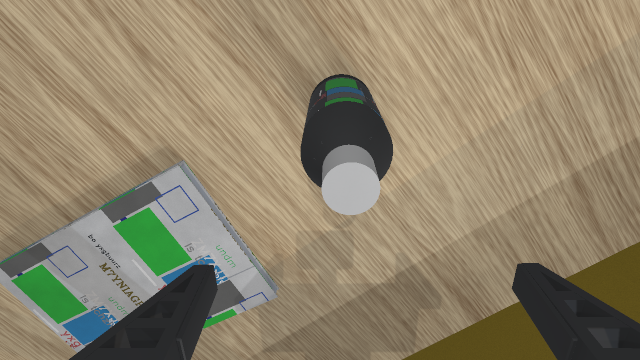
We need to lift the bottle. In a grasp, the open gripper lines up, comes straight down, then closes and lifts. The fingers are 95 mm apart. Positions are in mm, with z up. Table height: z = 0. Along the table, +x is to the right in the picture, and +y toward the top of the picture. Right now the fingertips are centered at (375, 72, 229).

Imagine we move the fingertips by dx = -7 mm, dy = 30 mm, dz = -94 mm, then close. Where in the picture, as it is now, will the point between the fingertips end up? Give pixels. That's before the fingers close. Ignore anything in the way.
(336, 110)

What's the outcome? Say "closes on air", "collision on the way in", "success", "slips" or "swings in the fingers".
closes on air

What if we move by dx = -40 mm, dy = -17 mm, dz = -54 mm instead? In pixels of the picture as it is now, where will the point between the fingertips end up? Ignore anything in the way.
(266, 230)

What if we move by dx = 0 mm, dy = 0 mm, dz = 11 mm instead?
(366, 301)

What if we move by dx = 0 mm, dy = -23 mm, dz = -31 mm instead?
(354, 272)

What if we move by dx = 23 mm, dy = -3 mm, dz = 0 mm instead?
(434, 284)
